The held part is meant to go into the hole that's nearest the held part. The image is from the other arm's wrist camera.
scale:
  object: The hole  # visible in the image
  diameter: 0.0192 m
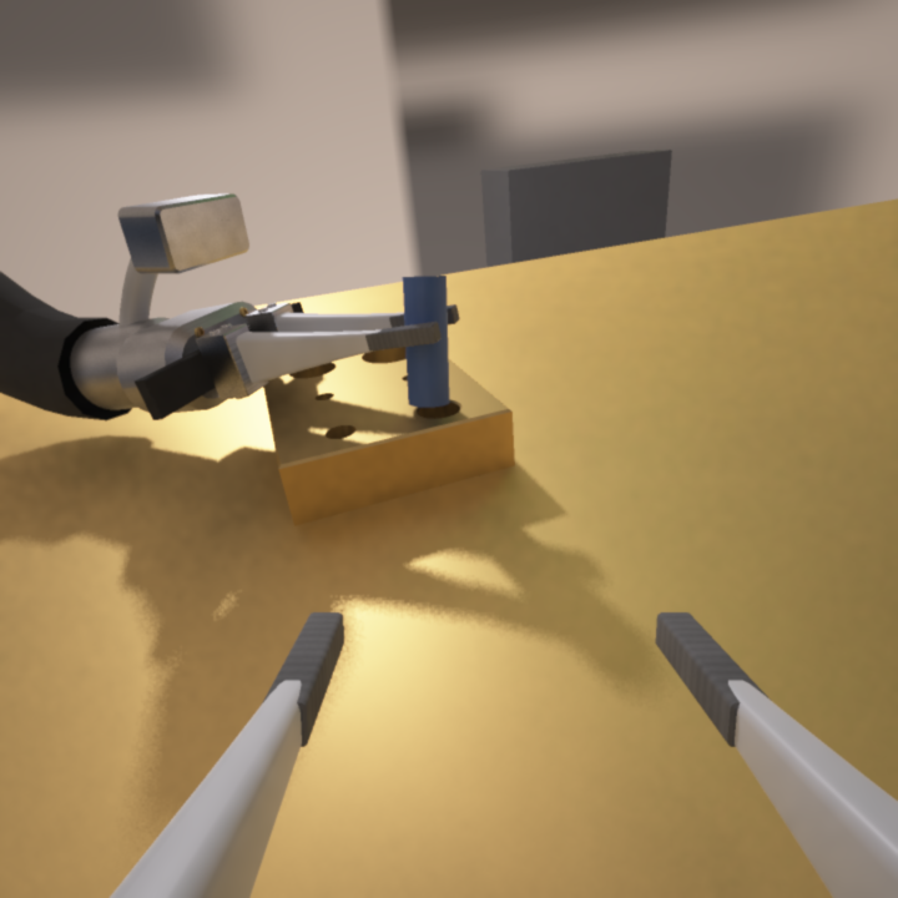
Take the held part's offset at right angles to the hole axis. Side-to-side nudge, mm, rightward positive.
4.2 mm
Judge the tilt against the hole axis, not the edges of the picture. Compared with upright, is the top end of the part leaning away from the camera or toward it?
away
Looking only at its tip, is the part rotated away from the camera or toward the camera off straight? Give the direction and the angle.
Toward the camera, 11.0°
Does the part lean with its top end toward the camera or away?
away
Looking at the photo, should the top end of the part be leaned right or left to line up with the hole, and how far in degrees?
Left, 4.8°
